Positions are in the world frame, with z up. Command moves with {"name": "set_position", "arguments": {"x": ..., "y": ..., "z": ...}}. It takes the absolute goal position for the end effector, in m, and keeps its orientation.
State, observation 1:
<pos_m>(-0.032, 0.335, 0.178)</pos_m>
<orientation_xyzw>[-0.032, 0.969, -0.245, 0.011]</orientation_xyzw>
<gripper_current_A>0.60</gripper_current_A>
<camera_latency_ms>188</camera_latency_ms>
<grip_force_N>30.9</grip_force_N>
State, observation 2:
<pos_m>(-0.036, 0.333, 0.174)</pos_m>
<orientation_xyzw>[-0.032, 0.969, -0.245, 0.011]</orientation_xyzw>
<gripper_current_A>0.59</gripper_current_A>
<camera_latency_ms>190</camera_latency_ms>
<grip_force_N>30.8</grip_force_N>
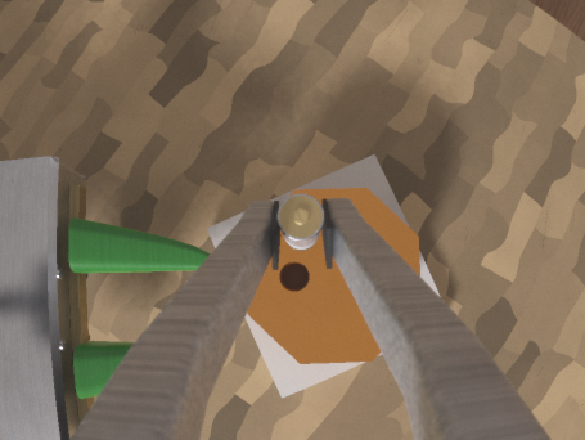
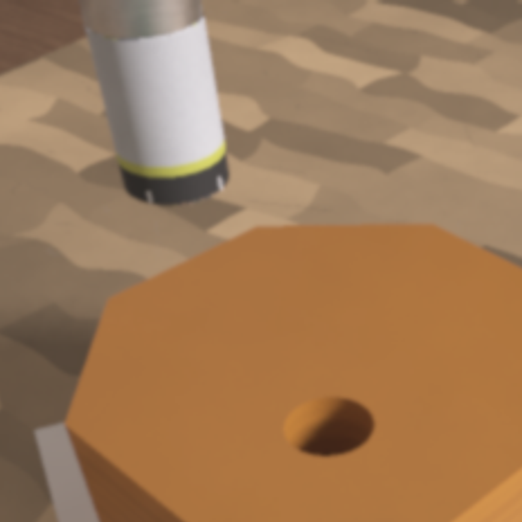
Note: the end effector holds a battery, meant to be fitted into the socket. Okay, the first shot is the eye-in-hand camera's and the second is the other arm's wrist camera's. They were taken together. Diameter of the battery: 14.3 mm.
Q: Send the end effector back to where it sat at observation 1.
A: {"name": "set_position", "arguments": {"x": -0.032, "y": 0.335, "z": 0.178}}
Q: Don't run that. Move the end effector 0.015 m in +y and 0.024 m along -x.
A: {"name": "set_position", "arguments": {"x": -0.060, "y": 0.348, "z": 0.174}}
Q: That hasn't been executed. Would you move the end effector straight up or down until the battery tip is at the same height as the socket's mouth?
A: {"name": "set_position", "arguments": {"x": -0.036, "y": 0.333, "z": 0.133}}
